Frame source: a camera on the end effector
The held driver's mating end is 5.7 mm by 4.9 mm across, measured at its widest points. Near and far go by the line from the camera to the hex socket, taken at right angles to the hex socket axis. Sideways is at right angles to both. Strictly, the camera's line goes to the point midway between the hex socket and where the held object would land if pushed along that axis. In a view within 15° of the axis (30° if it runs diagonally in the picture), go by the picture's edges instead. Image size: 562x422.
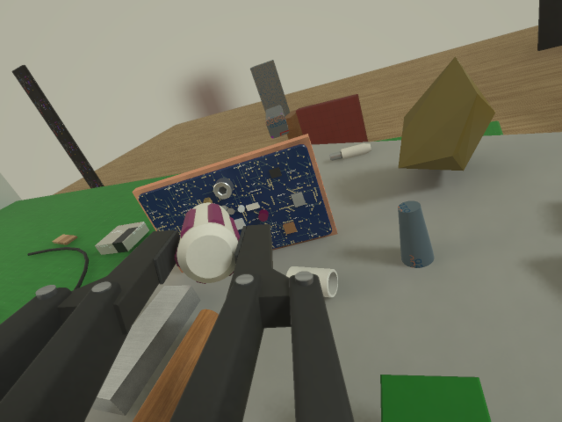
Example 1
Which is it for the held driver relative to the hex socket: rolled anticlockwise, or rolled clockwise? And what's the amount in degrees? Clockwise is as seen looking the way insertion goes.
Can't tell exactly from this view: probably between 36° clockwise and 4° clockwise. I'd look again from closer, or from another side.
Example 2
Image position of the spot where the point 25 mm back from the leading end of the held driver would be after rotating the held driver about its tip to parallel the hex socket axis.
[197, 221]
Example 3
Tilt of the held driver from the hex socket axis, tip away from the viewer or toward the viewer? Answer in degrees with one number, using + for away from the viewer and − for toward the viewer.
23
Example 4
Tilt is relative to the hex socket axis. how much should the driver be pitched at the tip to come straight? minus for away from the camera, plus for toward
+23°
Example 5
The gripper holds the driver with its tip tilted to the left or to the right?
The tip is tilted to the left.
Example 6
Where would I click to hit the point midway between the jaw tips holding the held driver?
[212, 239]
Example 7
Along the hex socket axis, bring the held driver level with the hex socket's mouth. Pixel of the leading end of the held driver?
[212, 192]
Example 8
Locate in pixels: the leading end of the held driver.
[207, 201]
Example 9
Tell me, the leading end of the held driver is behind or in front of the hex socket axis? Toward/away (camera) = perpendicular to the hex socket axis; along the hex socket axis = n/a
Behind
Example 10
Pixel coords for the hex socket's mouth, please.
[222, 191]
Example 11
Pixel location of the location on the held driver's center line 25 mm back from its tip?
[207, 208]
